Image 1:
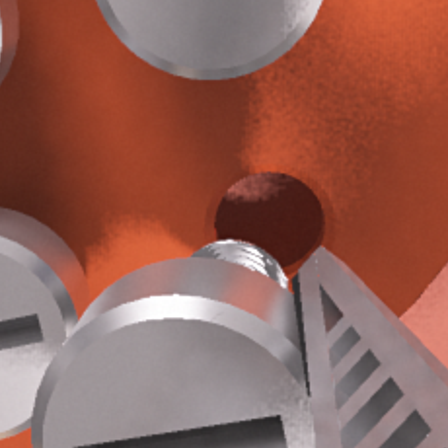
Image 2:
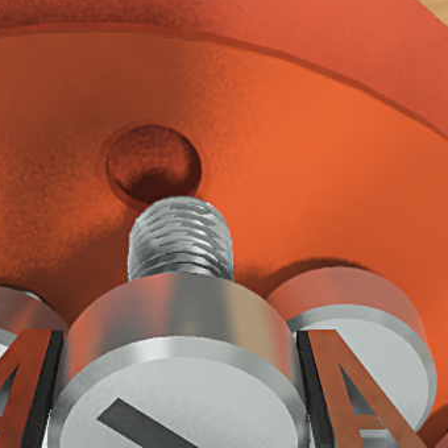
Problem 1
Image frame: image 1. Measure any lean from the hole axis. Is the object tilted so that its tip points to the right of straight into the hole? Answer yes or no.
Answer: yes

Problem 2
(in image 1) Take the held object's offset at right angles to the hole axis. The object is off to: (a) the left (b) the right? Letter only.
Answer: a

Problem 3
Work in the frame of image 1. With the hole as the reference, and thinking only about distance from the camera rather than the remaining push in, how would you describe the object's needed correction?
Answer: Closer to the camera
